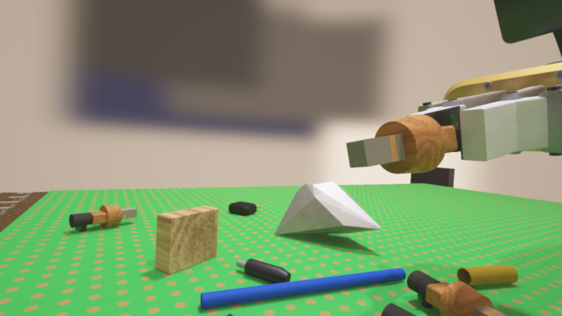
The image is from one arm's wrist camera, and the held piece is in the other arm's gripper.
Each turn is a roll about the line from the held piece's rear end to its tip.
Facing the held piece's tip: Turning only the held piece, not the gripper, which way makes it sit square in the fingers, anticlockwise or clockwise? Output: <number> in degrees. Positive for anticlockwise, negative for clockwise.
-7
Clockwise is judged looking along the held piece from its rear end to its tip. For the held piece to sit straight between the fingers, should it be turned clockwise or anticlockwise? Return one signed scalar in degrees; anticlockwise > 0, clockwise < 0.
7
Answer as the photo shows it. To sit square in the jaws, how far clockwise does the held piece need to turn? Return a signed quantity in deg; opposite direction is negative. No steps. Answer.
7
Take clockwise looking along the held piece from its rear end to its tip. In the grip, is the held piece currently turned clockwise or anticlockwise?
clockwise
